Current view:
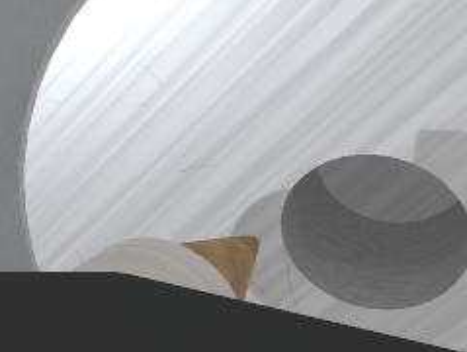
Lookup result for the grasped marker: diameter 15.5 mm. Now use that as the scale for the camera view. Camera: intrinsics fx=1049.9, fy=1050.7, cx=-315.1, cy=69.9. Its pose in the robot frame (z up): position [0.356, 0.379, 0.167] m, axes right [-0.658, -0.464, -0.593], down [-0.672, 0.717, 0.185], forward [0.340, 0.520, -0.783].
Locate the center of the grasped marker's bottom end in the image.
(252,241)
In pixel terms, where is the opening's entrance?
(372,232)
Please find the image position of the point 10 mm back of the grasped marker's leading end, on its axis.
(218,268)
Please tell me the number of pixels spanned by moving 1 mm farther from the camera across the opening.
8.9
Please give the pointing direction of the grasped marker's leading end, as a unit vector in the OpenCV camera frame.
[0.72, -0.17, 0.67]
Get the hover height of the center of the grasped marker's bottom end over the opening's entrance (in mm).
1.4
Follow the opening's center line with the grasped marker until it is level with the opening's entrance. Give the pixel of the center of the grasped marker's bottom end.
(254,238)
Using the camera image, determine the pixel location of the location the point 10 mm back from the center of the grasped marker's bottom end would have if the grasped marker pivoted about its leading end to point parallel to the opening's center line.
(235,271)
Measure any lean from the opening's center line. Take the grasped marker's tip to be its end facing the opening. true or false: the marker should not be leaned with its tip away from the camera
false
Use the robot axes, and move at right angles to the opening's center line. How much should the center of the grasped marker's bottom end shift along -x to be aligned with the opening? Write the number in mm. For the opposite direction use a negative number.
7.1
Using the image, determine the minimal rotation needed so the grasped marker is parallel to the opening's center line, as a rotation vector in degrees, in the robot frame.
[6, -7, 0]
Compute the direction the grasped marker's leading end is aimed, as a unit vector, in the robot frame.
[-0.13, -0.11, -0.99]
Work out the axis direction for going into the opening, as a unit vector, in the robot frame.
[0.00, 0.00, -1.00]
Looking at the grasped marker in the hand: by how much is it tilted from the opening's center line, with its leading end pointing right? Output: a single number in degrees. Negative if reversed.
9
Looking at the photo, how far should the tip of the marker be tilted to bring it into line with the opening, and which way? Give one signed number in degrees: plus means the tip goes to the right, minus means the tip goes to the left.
-9°
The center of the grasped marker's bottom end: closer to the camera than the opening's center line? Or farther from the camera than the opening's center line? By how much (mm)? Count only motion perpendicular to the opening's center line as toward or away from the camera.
5.4 mm farther
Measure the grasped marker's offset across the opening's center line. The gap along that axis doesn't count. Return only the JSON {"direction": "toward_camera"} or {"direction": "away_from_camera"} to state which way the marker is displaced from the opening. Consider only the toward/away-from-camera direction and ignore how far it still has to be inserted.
{"direction": "away_from_camera"}
